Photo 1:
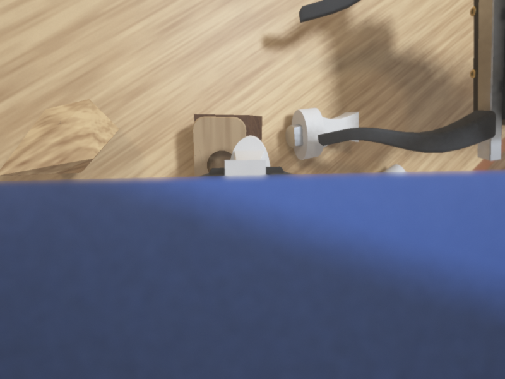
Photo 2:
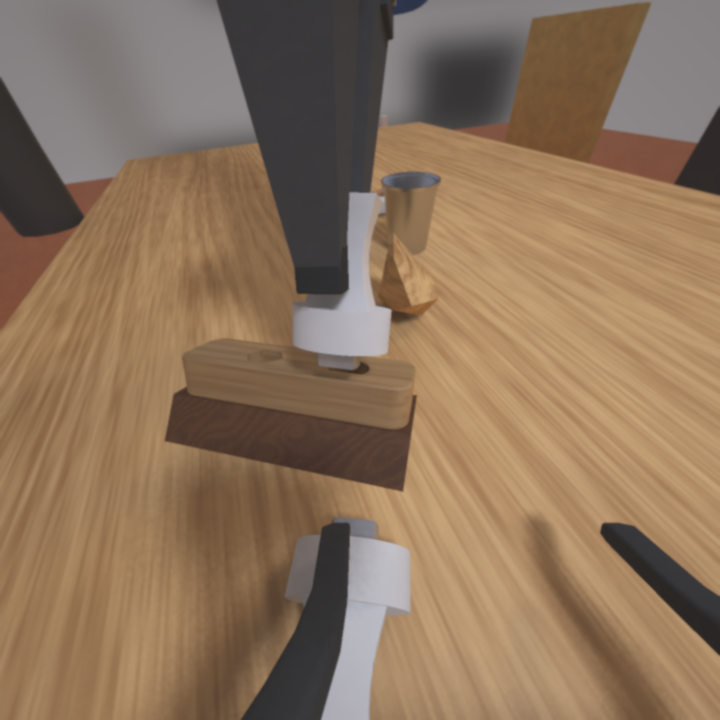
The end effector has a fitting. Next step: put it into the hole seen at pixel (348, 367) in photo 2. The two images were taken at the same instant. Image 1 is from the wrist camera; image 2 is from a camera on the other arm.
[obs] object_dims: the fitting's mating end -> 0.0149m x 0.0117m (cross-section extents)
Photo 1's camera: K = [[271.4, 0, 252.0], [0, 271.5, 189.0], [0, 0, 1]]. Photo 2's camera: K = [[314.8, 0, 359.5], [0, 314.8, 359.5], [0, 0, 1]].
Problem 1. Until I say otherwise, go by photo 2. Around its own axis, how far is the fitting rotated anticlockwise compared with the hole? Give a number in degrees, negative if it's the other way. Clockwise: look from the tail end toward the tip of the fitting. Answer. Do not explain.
2
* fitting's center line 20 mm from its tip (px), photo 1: [249, 173]
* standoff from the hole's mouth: 7.7 mm
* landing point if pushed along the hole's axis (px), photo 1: [251, 165]
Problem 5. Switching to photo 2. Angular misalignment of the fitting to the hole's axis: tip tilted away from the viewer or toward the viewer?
toward
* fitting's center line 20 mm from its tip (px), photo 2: [340, 307]
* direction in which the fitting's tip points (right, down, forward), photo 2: [-0.05, 0.95, 0.31]
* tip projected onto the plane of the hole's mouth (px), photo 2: [338, 384]
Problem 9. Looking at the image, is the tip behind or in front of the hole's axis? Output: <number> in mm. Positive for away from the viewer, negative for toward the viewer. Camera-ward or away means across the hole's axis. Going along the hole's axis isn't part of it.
-15.9
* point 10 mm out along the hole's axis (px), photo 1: [220, 168]
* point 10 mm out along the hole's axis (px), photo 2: [349, 344]
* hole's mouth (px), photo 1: [222, 165]
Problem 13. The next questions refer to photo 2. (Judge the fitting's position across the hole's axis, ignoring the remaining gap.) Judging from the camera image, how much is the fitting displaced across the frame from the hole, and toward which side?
3.8 mm toward the left
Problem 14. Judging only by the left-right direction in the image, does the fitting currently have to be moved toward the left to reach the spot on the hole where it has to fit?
No
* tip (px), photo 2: [338, 364]
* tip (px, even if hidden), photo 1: [251, 167]
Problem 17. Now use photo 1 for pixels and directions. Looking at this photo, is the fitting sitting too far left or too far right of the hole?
It's sitting too far right.
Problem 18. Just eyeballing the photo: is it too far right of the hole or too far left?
It's too far right.
